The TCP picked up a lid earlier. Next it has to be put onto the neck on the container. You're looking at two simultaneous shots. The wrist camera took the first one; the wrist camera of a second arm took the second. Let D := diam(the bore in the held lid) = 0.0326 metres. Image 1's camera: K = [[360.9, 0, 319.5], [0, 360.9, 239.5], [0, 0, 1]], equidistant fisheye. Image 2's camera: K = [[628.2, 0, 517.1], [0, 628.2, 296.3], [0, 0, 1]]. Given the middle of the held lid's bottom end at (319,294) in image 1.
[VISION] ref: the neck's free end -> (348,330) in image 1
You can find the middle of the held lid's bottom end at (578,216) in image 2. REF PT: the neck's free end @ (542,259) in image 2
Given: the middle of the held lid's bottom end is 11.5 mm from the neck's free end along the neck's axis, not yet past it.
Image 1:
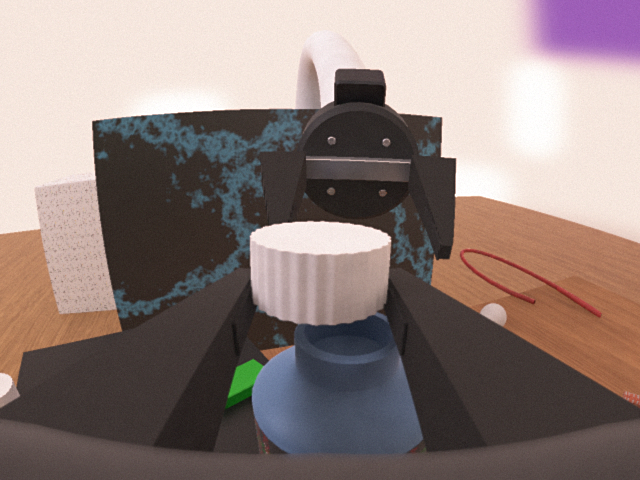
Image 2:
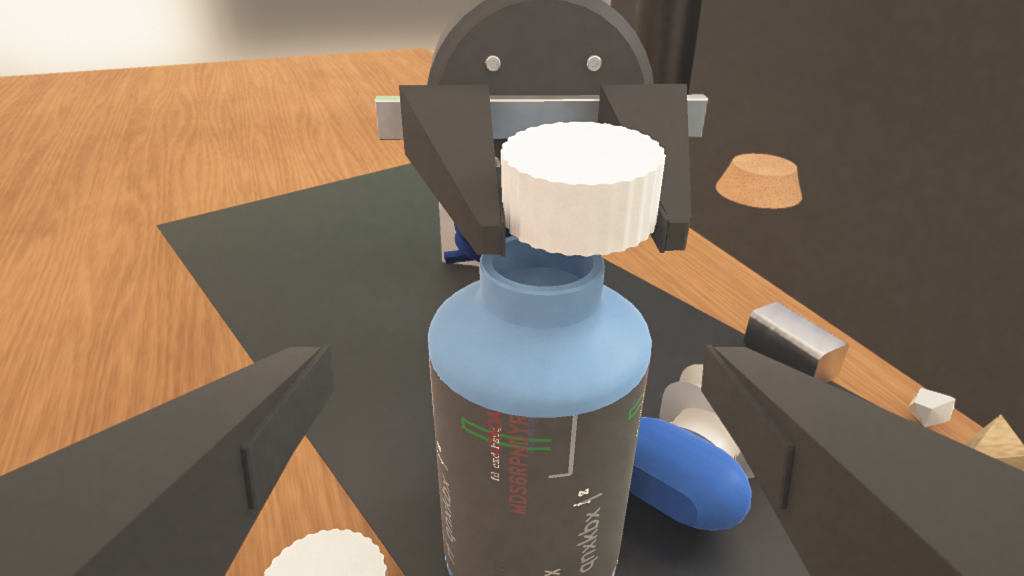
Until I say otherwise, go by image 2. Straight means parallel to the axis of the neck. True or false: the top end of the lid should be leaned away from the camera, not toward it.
True
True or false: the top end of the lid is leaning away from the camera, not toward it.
False
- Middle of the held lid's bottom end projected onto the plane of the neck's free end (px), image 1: (319,331)
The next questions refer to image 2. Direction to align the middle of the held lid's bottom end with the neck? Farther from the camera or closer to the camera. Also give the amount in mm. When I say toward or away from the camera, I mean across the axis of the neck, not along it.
Closer, 1.3 mm
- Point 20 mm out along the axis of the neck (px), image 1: (350,265)
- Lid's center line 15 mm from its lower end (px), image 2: (581,156)
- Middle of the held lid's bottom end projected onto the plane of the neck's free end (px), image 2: (575,258)
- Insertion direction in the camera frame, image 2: [-0.01, 0.84, 0.54]
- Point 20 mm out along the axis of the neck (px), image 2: (545,183)
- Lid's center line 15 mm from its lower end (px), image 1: (320,240)
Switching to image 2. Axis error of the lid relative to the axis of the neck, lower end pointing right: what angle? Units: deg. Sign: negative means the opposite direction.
1
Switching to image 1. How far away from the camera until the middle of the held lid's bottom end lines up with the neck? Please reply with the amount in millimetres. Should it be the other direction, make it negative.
0.5
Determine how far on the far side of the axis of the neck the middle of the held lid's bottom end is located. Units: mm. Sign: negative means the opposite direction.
-0.5
